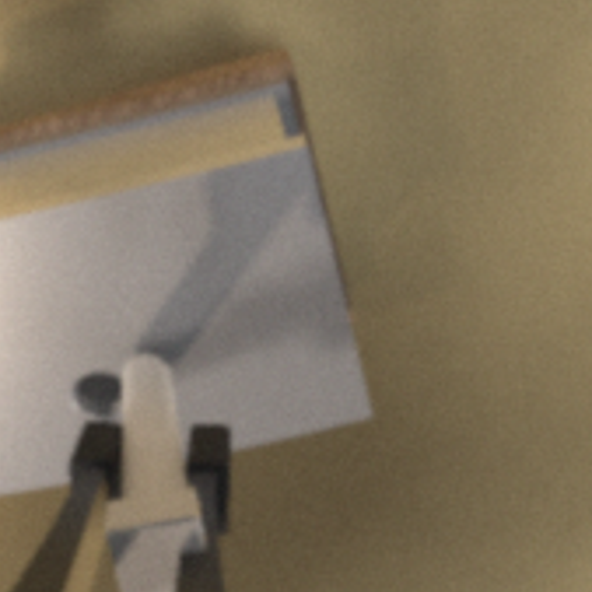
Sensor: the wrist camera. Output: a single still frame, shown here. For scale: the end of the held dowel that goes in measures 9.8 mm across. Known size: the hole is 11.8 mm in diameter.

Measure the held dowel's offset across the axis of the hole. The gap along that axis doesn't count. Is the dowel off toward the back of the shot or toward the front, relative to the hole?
Toward the front
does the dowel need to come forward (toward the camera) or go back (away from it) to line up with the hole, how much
back, 9.2 mm
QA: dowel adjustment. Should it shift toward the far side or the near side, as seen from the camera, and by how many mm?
Far side, 9.2 mm
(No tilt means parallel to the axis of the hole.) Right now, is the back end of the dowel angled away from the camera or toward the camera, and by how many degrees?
Toward the camera, 17 degrees
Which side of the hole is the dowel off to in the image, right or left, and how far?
Right, 8.7 mm
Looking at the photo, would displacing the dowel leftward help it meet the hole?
Yes
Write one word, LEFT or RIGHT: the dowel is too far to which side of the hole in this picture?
RIGHT
